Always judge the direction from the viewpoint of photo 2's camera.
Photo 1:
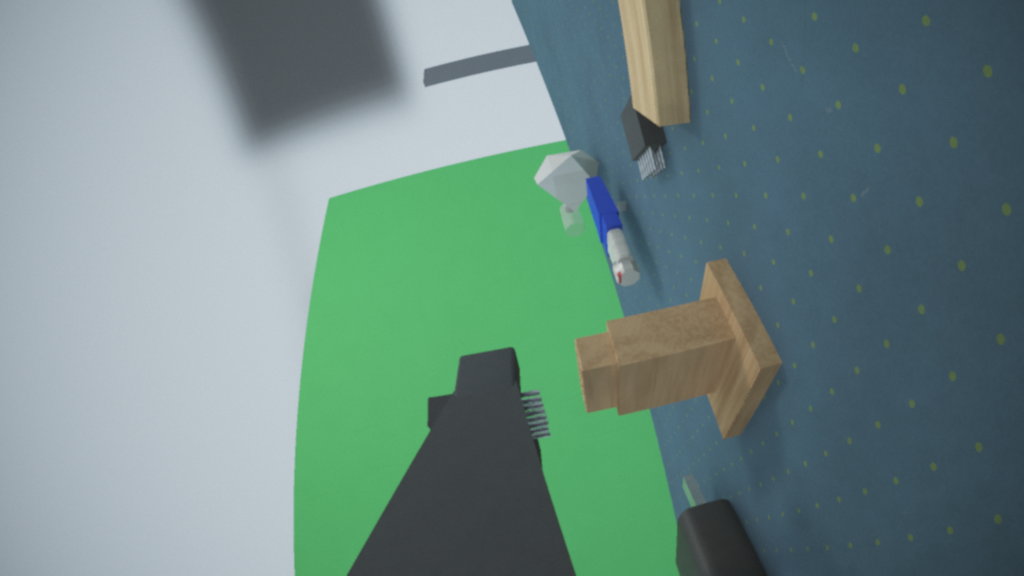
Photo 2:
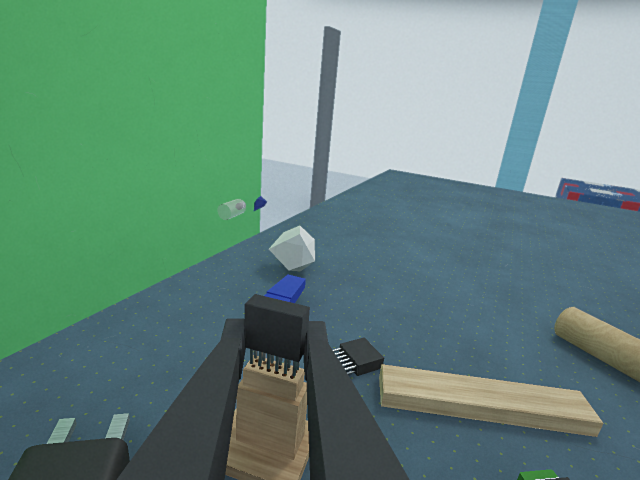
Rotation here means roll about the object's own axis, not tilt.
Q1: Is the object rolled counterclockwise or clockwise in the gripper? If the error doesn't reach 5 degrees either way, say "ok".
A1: clockwise
